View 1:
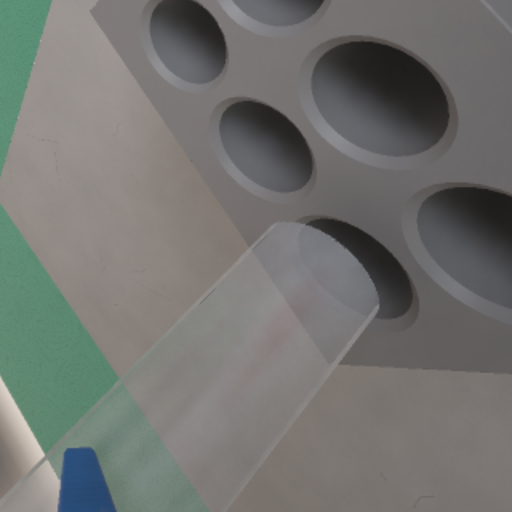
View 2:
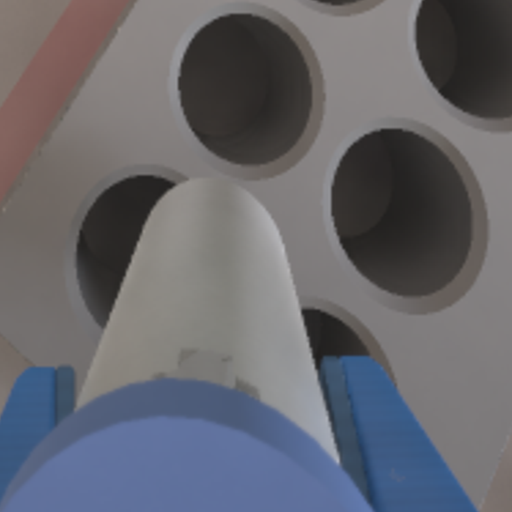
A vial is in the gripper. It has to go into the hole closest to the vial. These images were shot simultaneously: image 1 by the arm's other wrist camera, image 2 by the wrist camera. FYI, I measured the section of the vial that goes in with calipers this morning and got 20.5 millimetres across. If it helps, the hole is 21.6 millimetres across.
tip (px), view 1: (321, 265)
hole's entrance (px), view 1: (346, 272)
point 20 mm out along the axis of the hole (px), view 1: (291, 333)
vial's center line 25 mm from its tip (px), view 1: (239, 360)
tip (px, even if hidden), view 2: (212, 262)
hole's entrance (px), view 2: (147, 262)
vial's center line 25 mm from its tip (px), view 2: (209, 314)
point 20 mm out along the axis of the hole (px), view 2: (156, 299)
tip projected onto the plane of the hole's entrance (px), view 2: (204, 247)
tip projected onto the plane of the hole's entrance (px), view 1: (348, 238)
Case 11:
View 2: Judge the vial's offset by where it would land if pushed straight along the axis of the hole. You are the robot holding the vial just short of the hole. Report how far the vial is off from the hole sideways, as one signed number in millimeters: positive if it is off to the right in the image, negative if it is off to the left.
+9 mm
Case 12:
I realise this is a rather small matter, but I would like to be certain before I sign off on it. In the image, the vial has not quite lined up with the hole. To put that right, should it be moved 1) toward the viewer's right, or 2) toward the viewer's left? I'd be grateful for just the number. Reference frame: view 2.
2
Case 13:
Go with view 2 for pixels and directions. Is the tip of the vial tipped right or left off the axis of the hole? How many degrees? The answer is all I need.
7° right
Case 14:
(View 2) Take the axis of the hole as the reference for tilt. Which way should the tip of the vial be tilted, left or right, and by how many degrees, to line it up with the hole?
Left, 7 degrees
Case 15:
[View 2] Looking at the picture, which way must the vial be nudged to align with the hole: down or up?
Down
